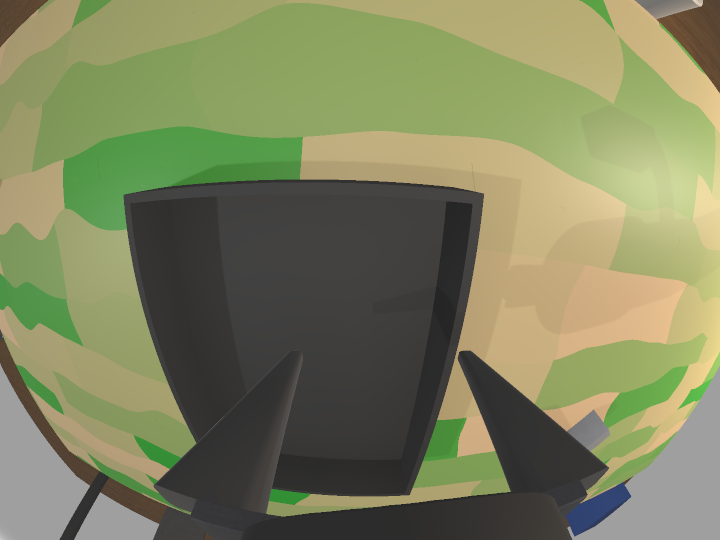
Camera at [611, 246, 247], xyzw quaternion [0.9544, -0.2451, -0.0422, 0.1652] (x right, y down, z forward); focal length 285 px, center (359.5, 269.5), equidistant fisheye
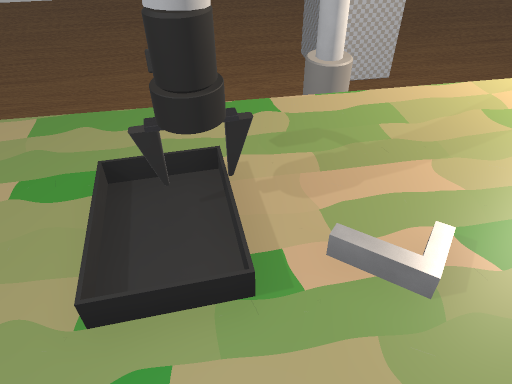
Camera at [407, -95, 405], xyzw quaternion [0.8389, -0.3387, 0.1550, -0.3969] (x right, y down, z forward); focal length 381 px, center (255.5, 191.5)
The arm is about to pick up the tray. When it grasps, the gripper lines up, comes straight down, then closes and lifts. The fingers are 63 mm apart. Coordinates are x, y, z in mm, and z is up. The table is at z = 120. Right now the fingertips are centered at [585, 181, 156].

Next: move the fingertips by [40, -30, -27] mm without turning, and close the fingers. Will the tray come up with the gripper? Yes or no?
Yes

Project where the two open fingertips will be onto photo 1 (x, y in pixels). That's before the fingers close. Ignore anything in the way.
[413, 335] and [523, 330]

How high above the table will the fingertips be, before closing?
10 mm

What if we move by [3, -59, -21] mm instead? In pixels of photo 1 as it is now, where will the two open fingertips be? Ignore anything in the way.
[375, 405] and [481, 398]

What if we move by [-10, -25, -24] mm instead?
[323, 370] and [443, 369]
